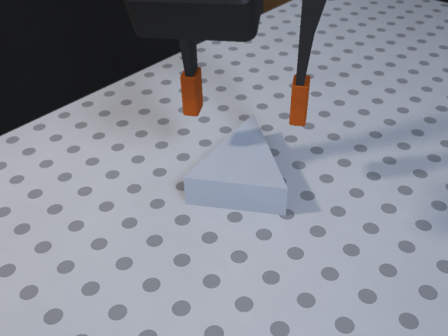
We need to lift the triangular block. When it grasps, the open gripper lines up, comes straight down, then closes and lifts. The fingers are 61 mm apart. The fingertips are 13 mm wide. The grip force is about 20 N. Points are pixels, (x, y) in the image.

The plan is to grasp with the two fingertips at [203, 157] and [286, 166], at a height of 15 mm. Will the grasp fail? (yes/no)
no
